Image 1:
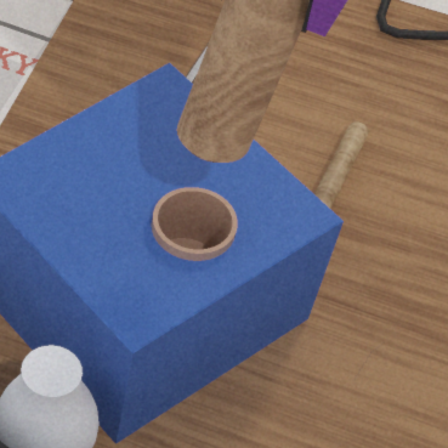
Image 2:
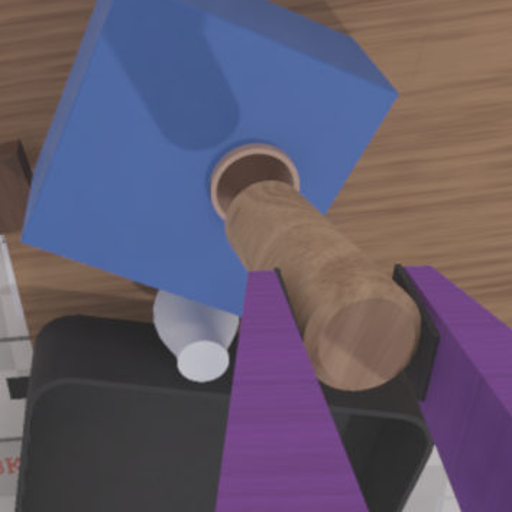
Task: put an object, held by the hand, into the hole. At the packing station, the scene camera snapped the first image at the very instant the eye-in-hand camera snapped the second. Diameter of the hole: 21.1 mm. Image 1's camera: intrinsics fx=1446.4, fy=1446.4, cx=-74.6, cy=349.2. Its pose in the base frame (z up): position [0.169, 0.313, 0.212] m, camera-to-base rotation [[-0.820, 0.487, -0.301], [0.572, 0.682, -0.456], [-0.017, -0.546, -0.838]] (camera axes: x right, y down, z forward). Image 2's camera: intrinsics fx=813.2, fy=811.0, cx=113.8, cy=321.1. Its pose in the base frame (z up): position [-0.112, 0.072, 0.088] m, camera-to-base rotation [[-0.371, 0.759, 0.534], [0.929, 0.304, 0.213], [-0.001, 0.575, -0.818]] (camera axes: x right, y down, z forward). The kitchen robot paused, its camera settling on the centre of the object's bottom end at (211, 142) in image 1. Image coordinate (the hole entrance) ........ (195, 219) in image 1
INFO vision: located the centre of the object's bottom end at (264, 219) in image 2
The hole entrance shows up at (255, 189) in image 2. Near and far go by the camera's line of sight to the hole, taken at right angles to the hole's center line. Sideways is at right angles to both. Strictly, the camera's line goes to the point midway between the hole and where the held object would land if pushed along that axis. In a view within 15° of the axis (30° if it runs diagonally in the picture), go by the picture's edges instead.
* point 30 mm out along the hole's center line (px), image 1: (210, 150)
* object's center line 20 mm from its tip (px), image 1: (234, 85)
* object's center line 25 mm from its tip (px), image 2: (293, 254)
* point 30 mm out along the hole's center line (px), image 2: (272, 244)
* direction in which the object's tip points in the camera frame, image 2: [-0.08, -0.41, 0.91]
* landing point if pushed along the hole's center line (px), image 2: (249, 172)
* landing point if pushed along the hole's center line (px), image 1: (197, 204)

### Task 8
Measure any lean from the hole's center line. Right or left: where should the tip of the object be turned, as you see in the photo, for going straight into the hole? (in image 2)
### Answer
right

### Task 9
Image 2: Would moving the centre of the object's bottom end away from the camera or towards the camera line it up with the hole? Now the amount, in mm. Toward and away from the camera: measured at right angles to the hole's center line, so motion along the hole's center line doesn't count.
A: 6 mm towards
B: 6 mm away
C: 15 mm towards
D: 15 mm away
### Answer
B

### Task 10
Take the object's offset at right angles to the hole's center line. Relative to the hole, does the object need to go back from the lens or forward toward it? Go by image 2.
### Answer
Back from the lens, 6 mm.

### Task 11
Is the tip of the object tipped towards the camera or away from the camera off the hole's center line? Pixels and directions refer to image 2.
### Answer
away

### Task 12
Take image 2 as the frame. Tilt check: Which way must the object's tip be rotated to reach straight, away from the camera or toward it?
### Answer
The tip must be rotated 8° toward the camera.

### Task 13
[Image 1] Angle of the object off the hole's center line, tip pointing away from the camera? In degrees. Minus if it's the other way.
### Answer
-9
